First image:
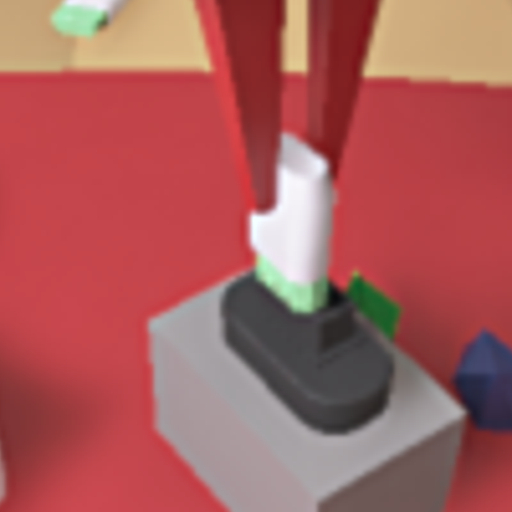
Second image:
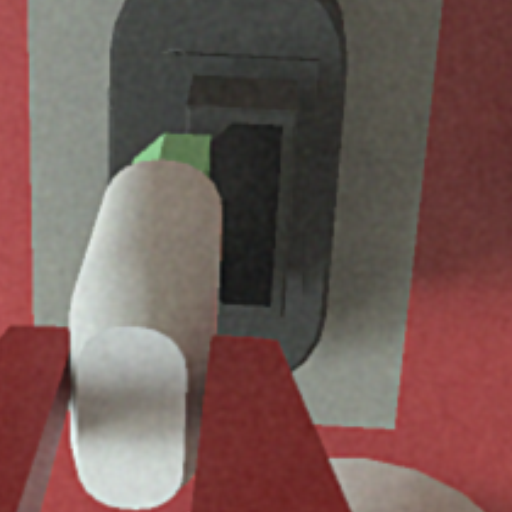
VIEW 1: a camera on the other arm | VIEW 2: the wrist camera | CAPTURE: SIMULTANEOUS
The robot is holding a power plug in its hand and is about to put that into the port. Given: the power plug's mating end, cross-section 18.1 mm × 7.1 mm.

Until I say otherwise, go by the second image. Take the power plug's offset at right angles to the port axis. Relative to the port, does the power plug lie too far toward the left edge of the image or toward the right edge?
It lies too far toward the left edge.

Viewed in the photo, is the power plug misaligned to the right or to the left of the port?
Left

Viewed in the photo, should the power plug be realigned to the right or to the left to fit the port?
Right
